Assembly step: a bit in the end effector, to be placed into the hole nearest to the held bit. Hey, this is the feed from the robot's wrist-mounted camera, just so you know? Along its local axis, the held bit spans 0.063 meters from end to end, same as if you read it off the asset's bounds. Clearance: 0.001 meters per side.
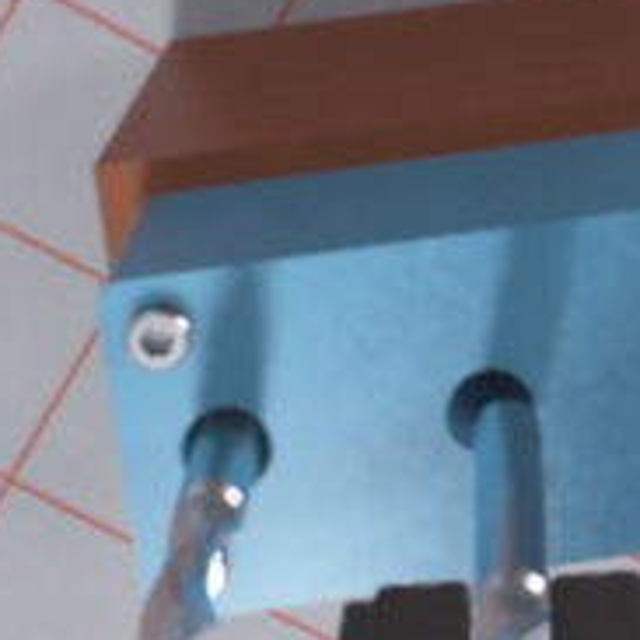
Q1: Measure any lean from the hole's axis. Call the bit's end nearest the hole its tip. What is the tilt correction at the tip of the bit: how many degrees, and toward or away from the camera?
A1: 3° away from the camera
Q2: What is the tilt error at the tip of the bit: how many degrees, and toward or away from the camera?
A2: 3° toward the camera
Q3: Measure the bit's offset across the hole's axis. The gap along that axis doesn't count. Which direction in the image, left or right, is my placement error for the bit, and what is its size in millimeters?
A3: Right, 2 mm
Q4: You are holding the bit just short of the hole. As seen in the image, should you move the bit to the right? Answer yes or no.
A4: No
